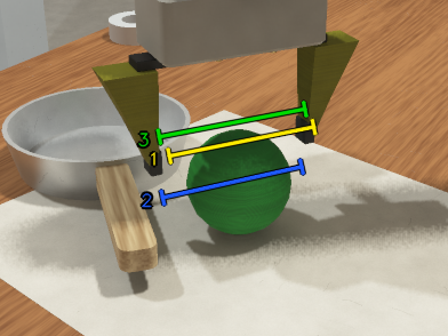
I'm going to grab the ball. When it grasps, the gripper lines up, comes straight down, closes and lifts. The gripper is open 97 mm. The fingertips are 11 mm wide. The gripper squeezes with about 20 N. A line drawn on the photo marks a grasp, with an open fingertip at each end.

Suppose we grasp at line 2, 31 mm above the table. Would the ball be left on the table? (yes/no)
no
